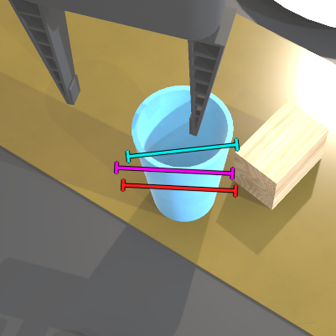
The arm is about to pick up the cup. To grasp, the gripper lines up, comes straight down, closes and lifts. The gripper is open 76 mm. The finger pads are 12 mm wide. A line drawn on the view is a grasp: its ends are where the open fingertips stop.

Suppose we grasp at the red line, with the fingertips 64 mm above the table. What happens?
It slips out as the fingers close.
